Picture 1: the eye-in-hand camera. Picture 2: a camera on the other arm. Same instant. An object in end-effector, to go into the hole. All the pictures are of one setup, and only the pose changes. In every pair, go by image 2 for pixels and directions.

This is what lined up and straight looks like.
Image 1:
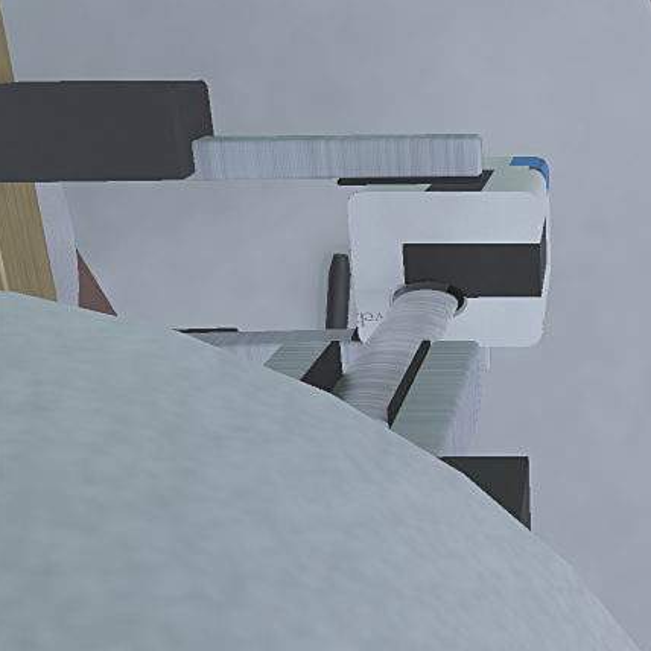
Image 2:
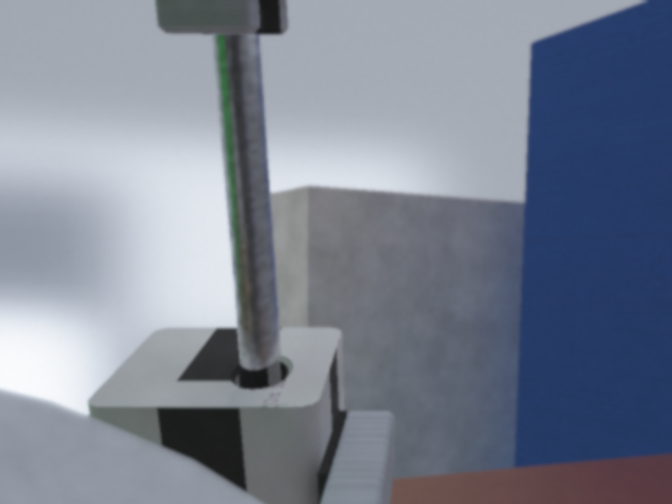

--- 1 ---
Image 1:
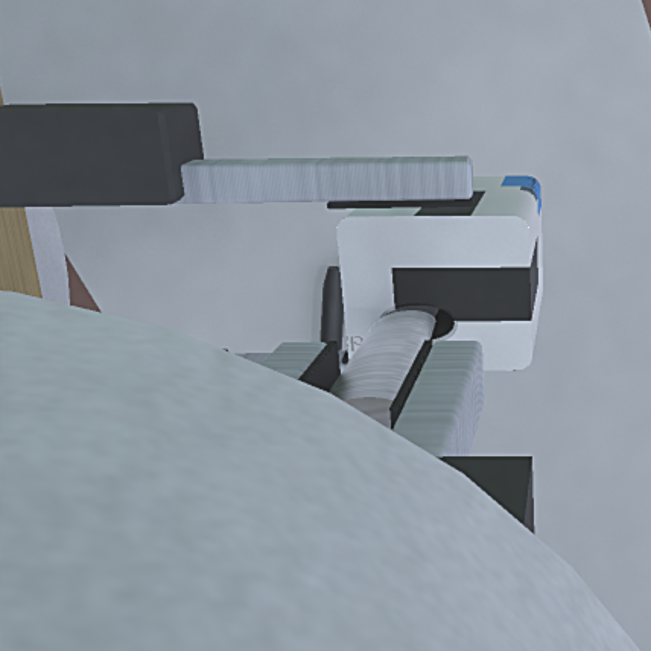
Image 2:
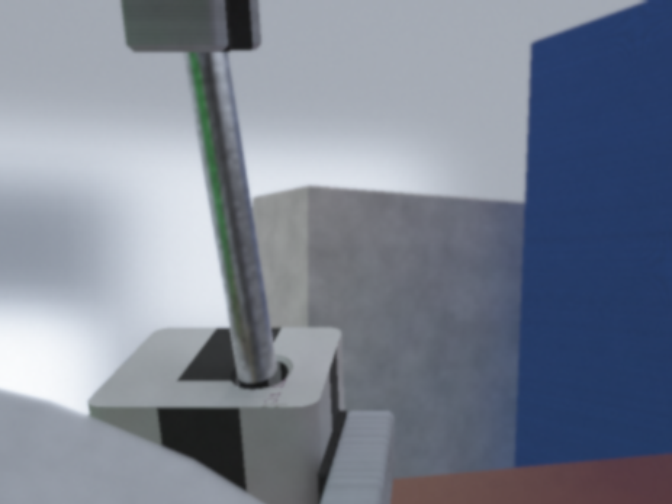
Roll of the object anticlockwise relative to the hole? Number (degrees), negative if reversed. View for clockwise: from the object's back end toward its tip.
7

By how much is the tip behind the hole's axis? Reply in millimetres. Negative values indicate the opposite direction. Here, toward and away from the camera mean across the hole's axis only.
-2.7

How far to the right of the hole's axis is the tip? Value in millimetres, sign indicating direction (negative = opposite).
-0.7

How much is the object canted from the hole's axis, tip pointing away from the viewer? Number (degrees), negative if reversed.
-6

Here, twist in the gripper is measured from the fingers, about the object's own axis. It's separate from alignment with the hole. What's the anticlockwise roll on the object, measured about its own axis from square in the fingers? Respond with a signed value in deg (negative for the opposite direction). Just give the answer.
7
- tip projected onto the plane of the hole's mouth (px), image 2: [258, 377]
